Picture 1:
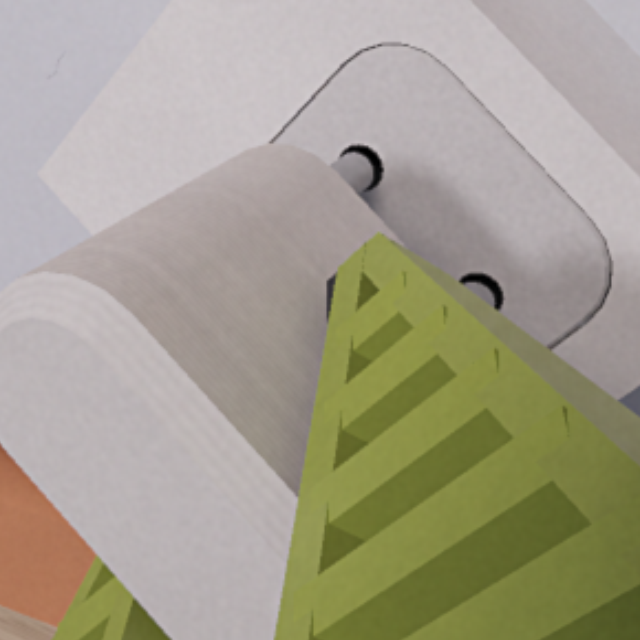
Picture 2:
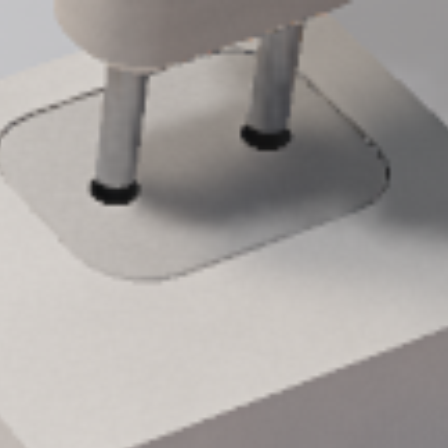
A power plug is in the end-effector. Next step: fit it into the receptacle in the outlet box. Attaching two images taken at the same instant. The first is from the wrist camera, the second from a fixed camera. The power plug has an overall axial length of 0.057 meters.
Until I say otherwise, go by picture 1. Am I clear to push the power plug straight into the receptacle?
Yes. It's lined up and straight, so push it straight in.
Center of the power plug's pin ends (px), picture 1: [415, 234]
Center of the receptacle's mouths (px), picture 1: [419, 231]
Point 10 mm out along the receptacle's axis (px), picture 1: [387, 262]
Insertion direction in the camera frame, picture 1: [0.45, -0.32, 0.84]
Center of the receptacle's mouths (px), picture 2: [190, 161]
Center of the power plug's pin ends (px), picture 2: [191, 150]
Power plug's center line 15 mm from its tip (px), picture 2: [208, 31]
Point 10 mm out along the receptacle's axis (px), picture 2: [201, 83]
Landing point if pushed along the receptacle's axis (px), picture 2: [190, 161]
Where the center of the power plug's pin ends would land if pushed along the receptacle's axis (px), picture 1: [419, 230]
